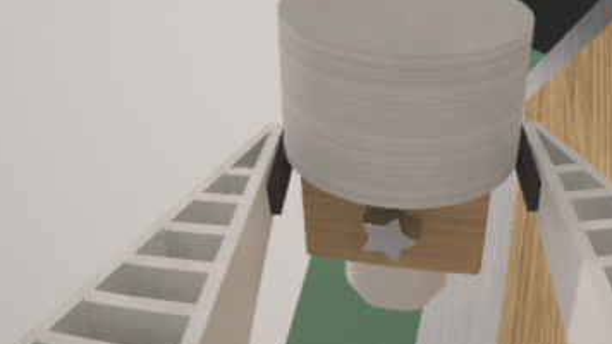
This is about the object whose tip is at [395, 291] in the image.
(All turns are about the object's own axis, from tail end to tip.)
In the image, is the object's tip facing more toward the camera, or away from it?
away
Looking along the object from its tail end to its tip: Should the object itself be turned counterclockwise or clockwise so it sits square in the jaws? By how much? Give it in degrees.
counterclockwise, 8 degrees
